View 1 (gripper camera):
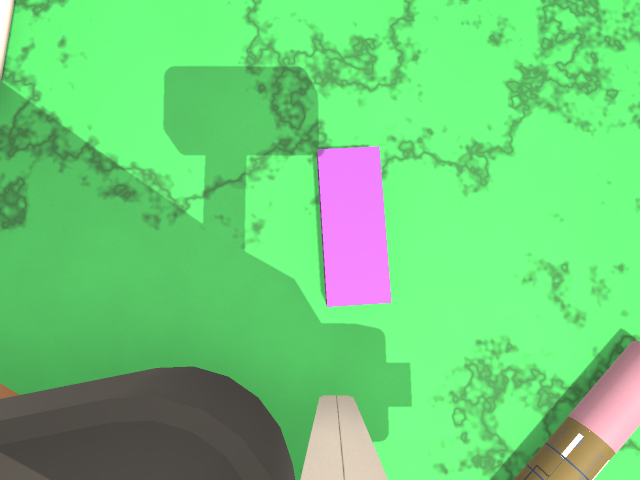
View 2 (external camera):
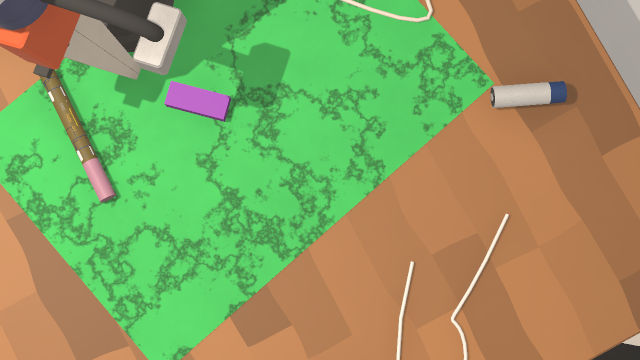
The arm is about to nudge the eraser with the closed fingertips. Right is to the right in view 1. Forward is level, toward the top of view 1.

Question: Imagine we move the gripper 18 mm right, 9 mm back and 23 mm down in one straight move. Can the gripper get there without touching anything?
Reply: No.

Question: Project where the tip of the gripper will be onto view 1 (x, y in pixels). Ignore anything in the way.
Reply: (373, 403)

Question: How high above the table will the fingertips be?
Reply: -14 mm
